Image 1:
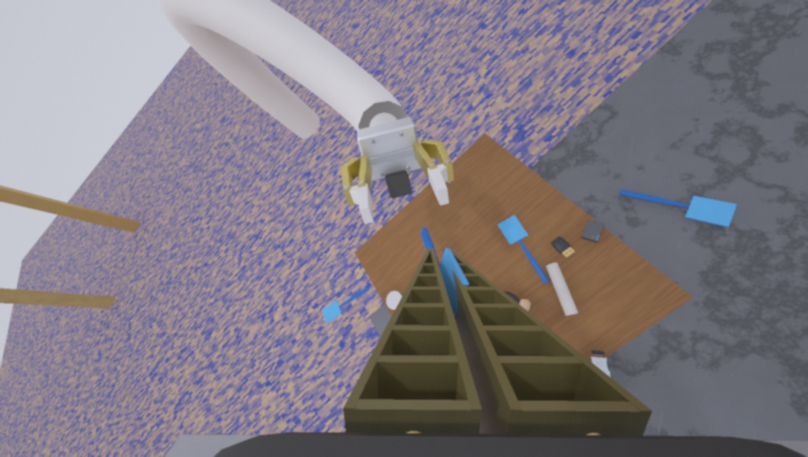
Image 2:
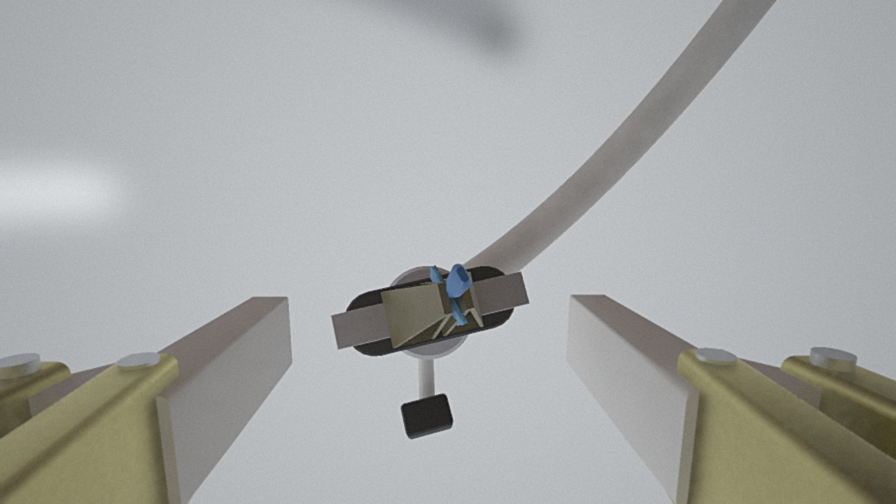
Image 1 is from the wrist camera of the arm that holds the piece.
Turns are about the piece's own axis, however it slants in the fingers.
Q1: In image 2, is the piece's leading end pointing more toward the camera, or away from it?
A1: Toward
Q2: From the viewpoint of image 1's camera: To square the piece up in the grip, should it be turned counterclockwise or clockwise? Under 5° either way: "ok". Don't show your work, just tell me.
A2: Counterclockwise
